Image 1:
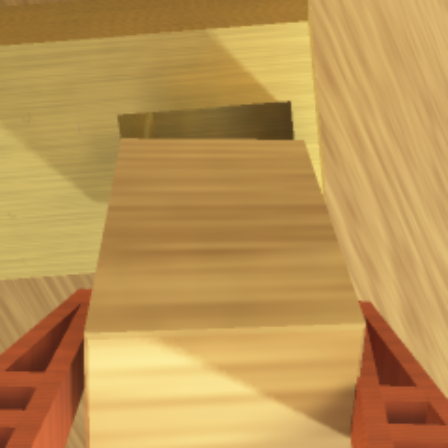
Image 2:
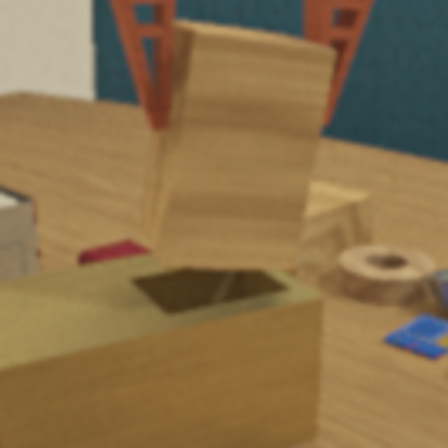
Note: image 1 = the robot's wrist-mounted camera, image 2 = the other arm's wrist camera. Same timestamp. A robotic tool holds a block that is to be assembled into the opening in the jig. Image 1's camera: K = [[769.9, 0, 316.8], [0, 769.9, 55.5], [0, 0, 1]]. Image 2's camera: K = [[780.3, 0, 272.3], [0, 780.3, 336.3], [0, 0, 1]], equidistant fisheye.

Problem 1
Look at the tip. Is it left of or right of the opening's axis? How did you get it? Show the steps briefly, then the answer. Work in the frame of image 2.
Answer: Tip at (214, 250), opening at (208, 283)
Gap along the axis ≈ 11.0 mm
Pushed straight in, it lands at (215, 285)
Its miss has a component of 6.5 px right
Scale that way ≈ 3.39 px/mm
Offset = 6.5 / 3.39 = 1.9 mm
Answer: right
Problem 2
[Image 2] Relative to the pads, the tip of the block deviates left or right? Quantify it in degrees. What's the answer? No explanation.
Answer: left, 7°
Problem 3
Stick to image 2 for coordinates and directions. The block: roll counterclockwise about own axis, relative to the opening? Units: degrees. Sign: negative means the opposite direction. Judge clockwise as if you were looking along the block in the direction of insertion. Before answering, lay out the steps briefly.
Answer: Across its tip, its midline runs from (152, 248) to (273, 252)
Matched to the opening, that would run from (155, 252) to (269, 249)
So it's rolled about 9° clockwise
Answer: -9
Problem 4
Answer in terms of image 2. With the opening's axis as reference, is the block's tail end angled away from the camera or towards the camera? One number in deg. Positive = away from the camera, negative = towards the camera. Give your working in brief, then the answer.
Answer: If it were straight, the block would be seen about 70° from end-on
It's seen about 71° from end-on
Its tail end leans 71 - 70 = 1° away from the camera, so its tip points towards the camera
Answer: 1
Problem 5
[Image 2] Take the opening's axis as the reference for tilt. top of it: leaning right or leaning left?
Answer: right
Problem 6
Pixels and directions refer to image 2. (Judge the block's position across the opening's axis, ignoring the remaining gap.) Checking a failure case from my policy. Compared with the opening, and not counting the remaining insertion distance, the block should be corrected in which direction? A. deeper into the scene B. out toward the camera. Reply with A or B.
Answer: A
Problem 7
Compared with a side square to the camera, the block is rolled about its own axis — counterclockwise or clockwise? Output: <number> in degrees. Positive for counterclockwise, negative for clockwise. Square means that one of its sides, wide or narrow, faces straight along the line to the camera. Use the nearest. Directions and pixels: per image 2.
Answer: 20
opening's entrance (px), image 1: (211, 170)
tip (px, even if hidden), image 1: (211, 199)
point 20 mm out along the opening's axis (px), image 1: (199, 210)
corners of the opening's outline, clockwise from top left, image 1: (116, 114), (290, 100), (302, 222), (136, 235)
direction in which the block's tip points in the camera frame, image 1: [-0.16, -0.32, 0.94]
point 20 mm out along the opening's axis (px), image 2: (207, 219)
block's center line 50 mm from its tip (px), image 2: (242, 79)
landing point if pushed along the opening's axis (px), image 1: (217, 178)
